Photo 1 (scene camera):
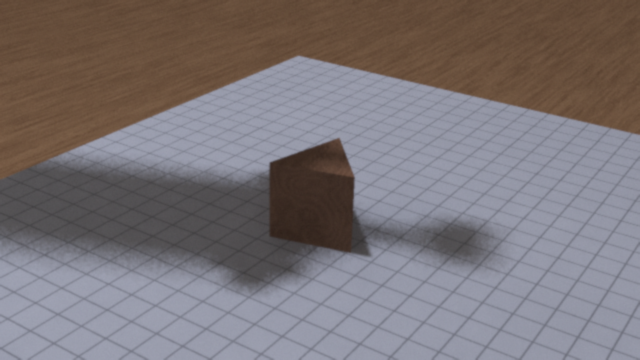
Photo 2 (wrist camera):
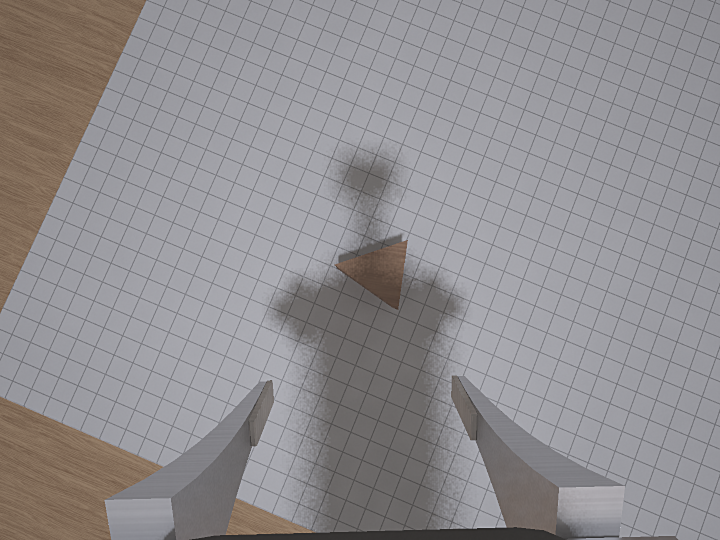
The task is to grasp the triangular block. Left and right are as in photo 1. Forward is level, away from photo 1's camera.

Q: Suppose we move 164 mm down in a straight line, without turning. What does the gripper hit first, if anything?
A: The table
